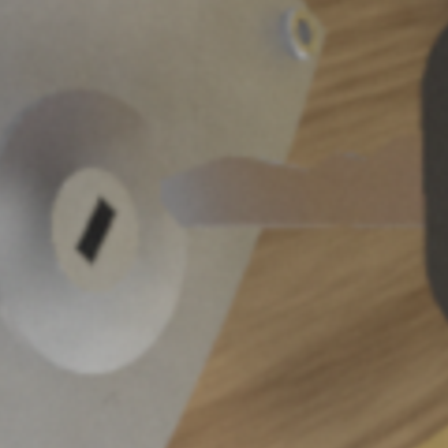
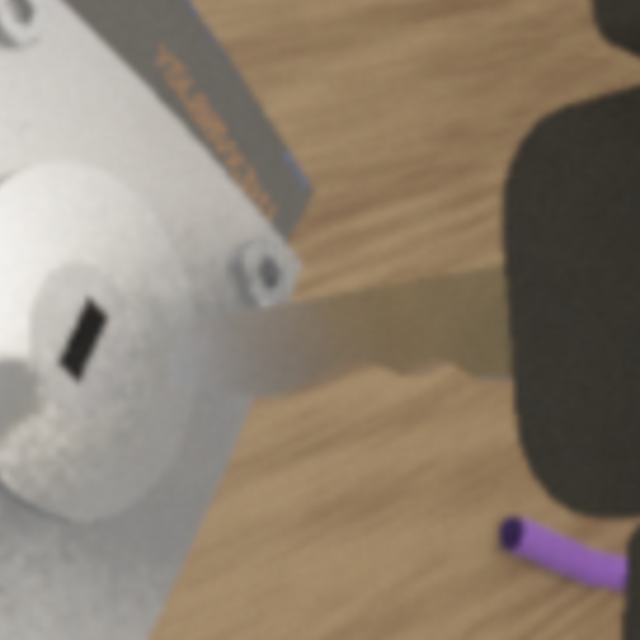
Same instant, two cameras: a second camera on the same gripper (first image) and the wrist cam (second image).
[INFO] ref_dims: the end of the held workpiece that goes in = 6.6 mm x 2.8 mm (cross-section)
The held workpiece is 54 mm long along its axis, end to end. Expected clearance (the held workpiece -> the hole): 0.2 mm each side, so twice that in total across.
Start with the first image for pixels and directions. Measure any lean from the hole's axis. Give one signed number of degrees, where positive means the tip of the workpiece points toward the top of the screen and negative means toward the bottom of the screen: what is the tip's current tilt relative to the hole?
2

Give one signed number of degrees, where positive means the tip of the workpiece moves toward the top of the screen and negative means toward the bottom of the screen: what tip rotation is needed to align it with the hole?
-2

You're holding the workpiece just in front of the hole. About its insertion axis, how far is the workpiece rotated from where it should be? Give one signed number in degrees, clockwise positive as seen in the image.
-34°

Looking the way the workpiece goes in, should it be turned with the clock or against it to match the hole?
With it

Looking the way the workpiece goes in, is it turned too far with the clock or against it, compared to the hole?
Against it

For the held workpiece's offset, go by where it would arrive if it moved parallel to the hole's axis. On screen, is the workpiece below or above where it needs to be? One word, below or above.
above

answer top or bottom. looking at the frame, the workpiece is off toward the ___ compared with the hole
top

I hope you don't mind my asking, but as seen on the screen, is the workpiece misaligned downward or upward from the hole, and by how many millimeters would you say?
Upward, 3.1 mm
